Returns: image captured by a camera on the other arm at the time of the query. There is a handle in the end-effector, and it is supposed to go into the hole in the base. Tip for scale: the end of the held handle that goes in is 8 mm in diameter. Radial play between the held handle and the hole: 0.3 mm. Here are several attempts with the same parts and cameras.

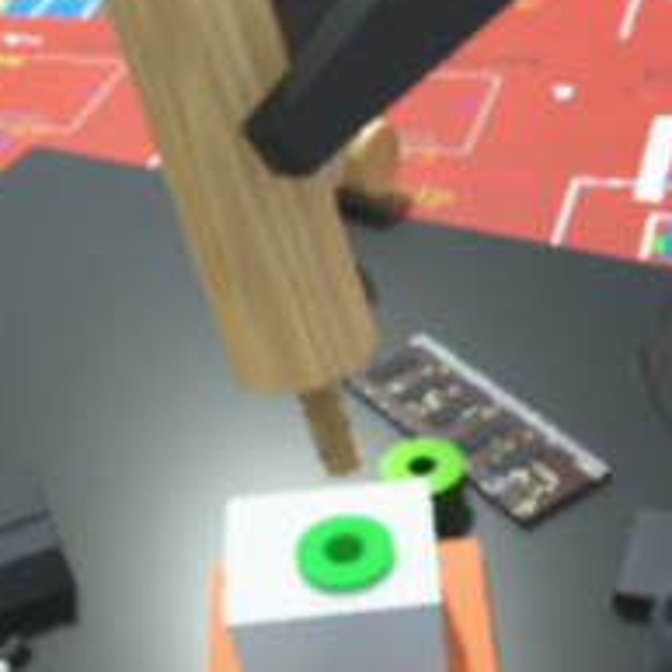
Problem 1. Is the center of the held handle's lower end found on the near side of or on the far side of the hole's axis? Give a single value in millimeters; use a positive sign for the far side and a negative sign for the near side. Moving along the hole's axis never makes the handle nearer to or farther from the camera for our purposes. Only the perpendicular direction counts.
-5
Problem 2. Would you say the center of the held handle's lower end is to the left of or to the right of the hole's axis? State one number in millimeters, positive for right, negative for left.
3

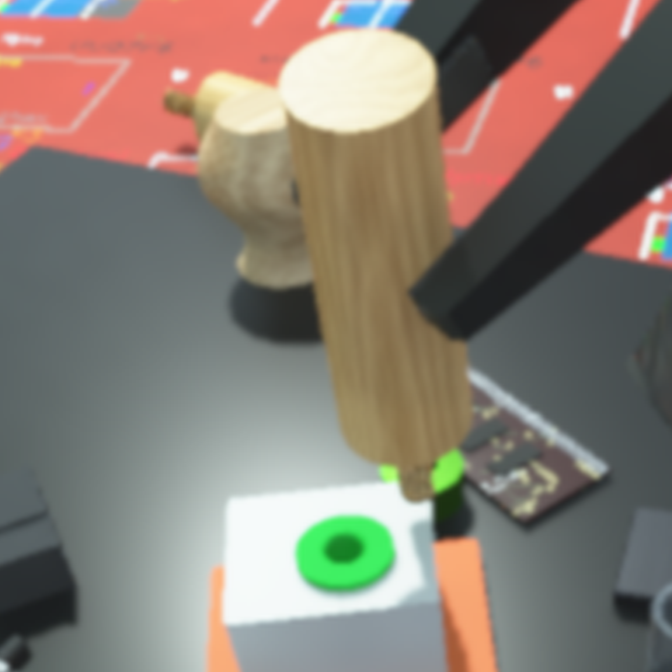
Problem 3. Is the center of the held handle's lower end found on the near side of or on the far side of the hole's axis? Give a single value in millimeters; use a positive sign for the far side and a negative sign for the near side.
11
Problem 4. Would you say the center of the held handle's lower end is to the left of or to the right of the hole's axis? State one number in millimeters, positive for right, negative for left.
17

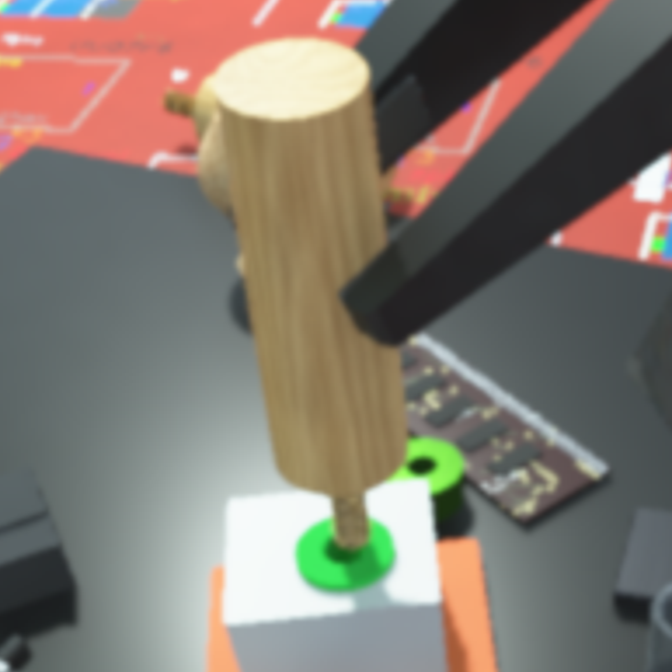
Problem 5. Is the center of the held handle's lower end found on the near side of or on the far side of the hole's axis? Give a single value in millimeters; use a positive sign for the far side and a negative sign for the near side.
1
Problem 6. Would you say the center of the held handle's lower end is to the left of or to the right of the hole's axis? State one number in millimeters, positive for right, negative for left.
2

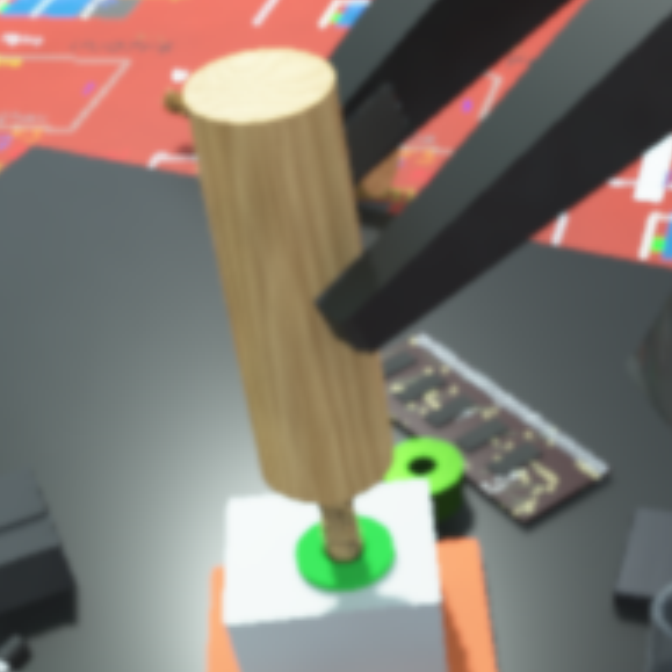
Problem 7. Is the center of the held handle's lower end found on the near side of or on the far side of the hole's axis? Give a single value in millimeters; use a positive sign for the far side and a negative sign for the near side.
0
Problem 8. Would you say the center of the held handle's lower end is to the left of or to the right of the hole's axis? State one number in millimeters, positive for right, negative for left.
0

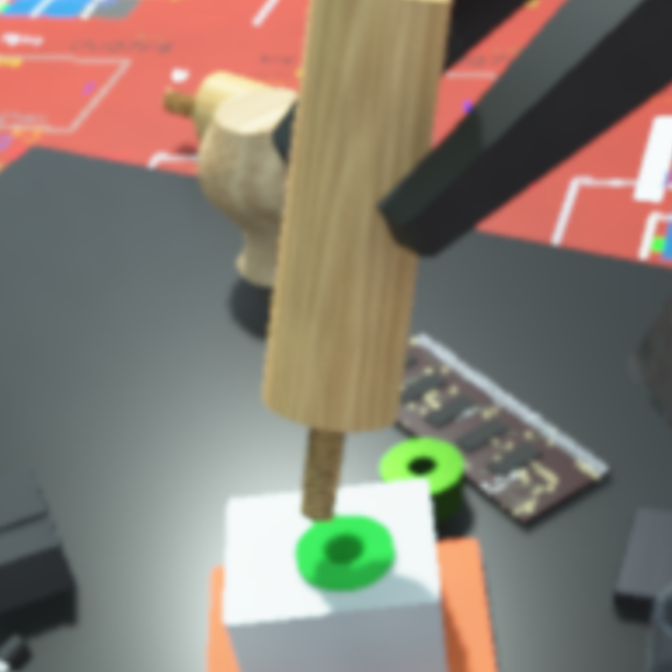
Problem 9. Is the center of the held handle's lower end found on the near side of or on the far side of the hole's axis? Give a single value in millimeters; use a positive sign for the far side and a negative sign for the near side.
2
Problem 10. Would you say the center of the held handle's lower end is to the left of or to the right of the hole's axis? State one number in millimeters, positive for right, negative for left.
-4

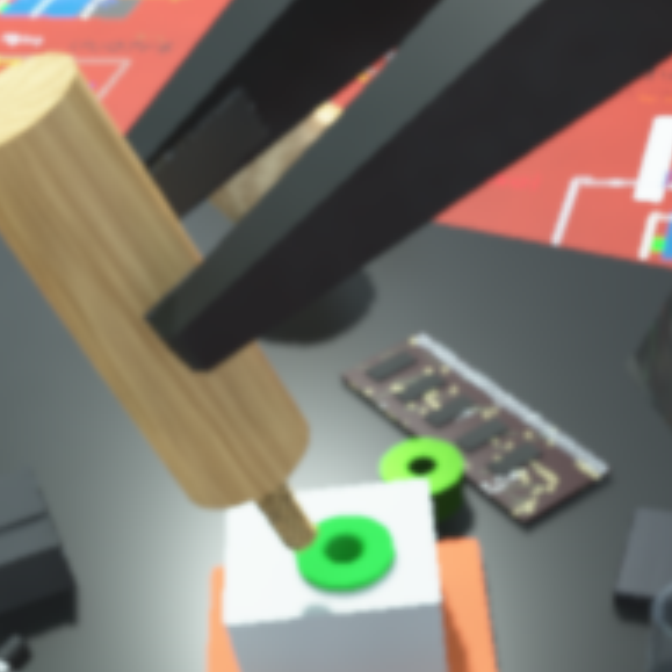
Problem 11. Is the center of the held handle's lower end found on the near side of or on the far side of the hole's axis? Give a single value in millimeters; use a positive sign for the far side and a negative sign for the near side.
-5
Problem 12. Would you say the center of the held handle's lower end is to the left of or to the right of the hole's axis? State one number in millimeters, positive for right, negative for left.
-8

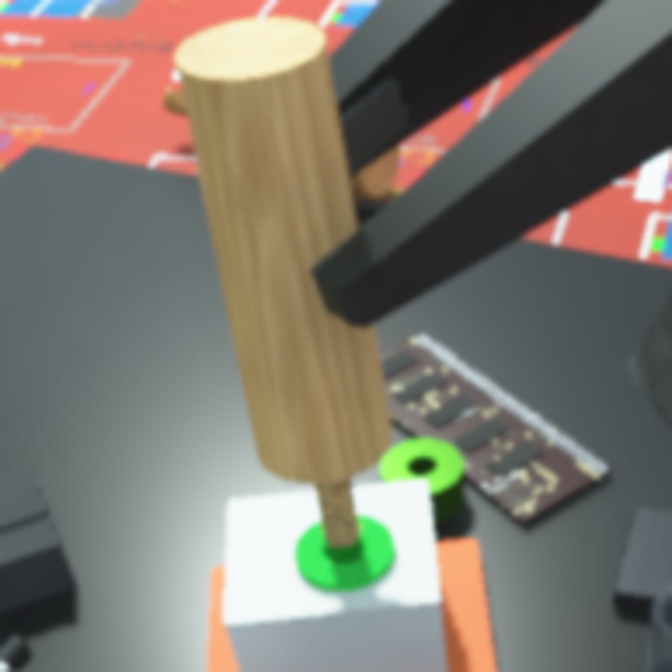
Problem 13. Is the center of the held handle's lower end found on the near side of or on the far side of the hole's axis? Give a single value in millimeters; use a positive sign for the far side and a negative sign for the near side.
0
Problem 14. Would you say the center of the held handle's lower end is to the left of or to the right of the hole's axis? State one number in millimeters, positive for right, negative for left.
0

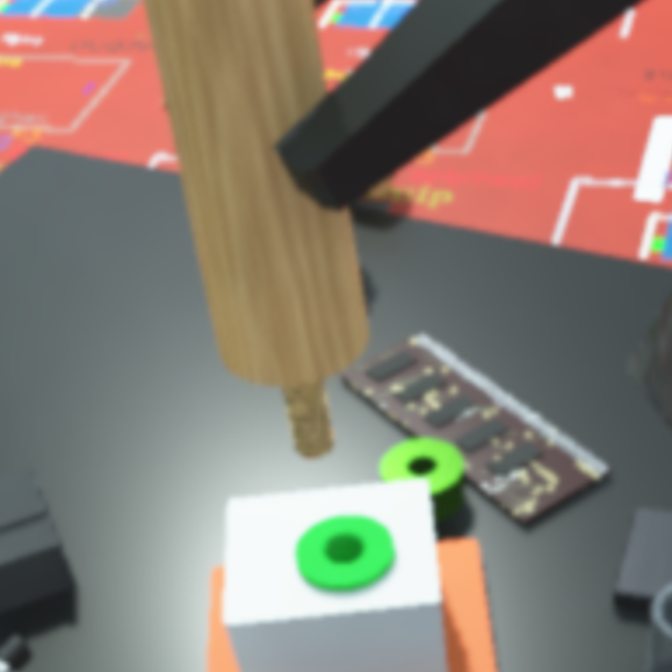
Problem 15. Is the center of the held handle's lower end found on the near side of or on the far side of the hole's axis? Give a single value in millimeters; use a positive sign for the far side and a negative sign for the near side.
-1
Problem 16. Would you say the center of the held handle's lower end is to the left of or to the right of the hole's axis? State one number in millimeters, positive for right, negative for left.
-2
